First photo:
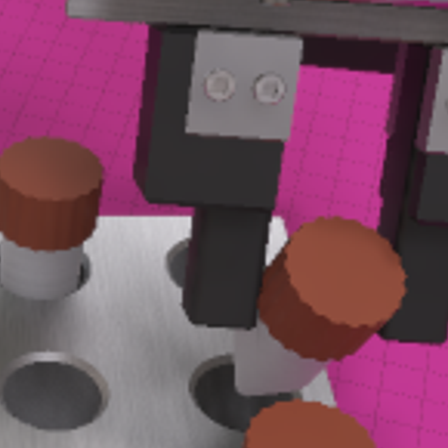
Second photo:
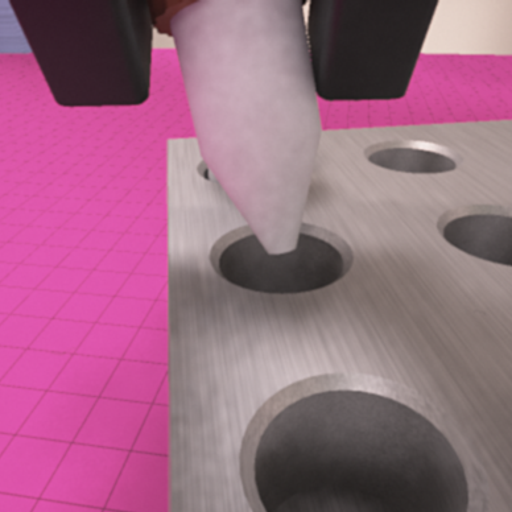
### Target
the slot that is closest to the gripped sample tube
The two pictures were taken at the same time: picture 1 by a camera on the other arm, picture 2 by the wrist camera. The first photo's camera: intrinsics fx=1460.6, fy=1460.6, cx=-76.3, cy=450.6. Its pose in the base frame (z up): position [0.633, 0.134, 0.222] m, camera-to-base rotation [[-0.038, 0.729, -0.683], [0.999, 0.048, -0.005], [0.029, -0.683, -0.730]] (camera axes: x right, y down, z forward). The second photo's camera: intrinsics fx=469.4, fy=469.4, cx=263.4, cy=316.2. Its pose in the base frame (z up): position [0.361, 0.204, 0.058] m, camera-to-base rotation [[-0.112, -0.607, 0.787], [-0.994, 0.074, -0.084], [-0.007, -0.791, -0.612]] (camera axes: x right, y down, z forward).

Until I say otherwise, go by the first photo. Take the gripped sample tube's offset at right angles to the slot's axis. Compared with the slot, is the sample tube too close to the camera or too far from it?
Too far
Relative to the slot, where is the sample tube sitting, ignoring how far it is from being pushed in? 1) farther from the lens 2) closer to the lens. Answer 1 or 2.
1
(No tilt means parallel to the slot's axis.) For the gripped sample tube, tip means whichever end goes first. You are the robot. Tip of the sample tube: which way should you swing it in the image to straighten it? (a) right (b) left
a
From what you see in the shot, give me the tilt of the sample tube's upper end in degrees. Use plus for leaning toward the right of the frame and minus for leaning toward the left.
14°
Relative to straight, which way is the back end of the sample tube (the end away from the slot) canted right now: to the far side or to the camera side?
Camera side
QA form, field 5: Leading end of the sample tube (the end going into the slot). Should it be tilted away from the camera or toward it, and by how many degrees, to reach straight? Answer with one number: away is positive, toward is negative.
-16°
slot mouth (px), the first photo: (245,392)
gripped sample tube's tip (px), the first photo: (245,386)
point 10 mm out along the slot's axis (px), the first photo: (255,355)
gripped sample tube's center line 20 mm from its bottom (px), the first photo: (286,339)
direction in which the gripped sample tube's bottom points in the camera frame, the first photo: [-0.18, 0.39, 0.90]
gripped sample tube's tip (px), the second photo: (282,250)
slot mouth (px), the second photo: (281,252)
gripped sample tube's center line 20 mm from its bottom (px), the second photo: (254,111)
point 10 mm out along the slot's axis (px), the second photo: (282,191)
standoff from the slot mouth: 0.9 mm
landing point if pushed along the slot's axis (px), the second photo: (281,255)
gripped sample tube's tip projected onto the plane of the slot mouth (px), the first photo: (245,389)
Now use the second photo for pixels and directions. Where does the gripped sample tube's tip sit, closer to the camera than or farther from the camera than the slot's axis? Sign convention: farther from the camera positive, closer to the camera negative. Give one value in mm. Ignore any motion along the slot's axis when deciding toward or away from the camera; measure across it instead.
-0.8
